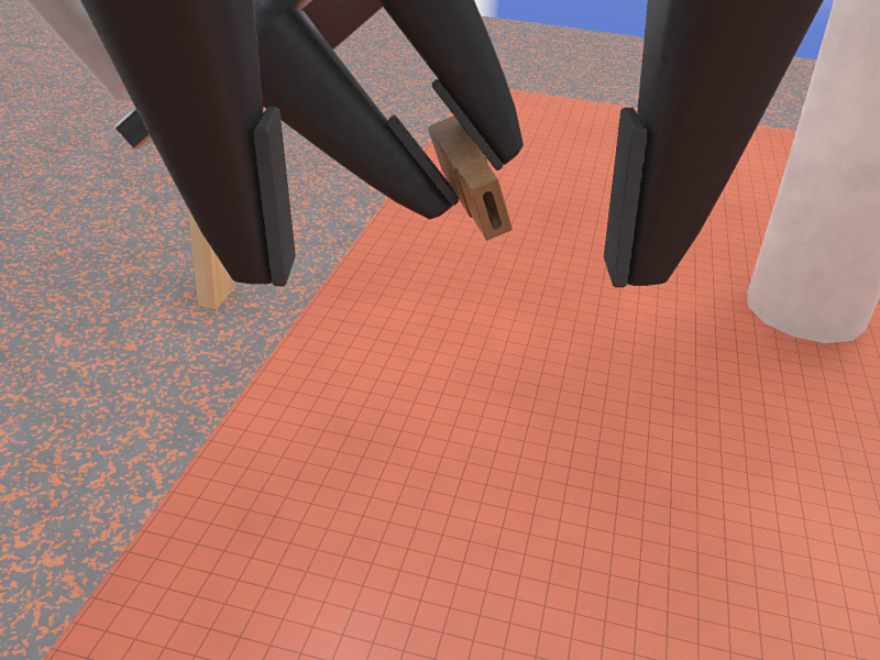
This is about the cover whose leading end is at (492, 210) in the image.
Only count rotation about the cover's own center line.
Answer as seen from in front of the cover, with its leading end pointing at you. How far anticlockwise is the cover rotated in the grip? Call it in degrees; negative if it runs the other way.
-19

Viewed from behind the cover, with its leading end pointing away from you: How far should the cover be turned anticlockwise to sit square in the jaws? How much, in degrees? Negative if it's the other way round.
-19

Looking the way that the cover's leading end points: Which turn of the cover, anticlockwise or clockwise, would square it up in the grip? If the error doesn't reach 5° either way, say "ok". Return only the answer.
Clockwise
